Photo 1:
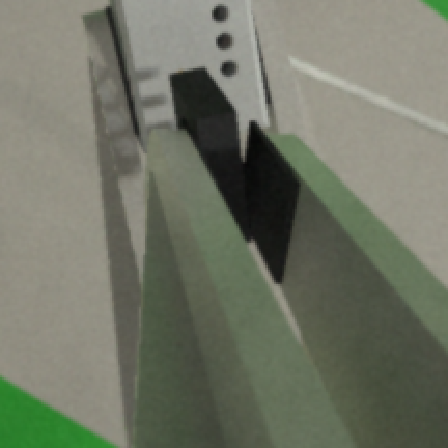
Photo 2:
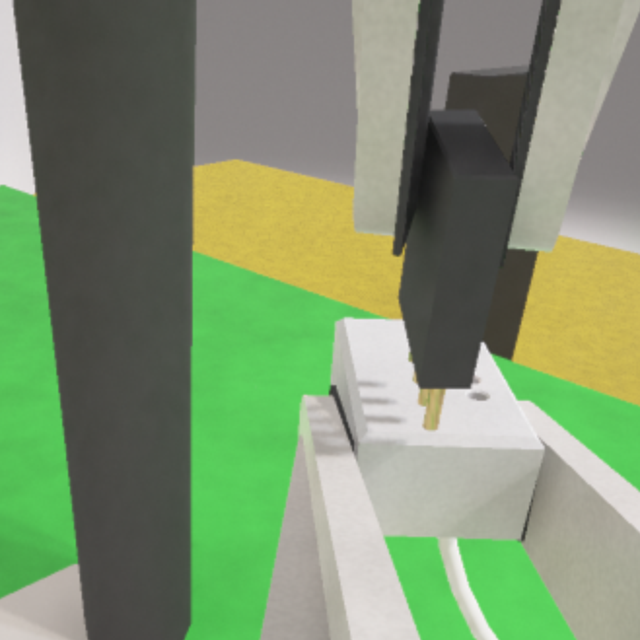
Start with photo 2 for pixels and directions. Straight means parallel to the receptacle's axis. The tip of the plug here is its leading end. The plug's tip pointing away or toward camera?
away

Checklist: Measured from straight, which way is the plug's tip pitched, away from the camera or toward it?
The tip is pitched 8° away from the camera.

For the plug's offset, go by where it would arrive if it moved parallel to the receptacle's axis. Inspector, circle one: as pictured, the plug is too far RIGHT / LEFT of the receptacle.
Left

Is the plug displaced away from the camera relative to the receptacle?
No

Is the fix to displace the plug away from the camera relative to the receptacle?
Yes

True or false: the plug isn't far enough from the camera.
True

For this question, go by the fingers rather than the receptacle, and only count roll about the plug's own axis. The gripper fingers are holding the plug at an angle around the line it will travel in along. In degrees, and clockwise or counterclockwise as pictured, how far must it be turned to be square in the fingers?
14 degrees, clockwise

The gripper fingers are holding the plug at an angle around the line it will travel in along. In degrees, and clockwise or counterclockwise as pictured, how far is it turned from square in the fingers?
14 degrees, counterclockwise

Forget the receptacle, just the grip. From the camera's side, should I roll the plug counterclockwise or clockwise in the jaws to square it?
clockwise
